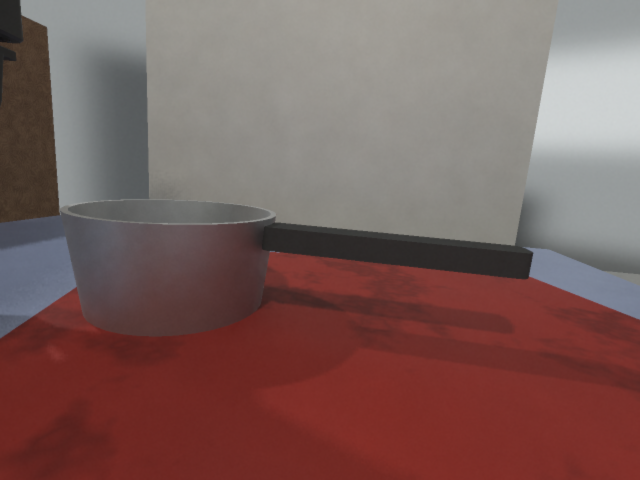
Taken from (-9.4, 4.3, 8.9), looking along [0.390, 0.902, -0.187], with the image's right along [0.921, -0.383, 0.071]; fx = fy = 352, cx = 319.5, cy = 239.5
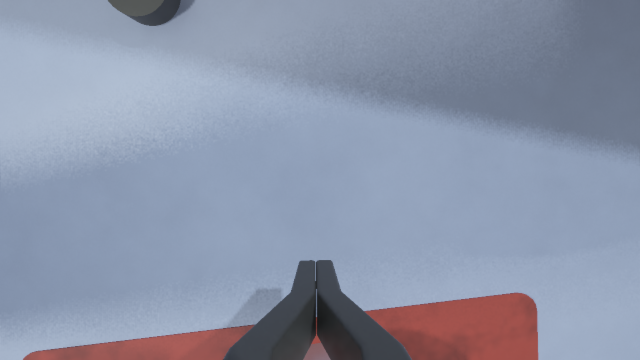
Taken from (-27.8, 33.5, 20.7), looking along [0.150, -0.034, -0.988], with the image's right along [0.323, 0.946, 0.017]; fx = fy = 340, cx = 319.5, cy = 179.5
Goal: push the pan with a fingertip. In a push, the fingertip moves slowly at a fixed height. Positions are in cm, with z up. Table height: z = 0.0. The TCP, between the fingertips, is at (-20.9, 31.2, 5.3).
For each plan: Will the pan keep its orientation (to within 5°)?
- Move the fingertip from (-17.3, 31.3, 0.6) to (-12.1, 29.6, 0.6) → Yes.
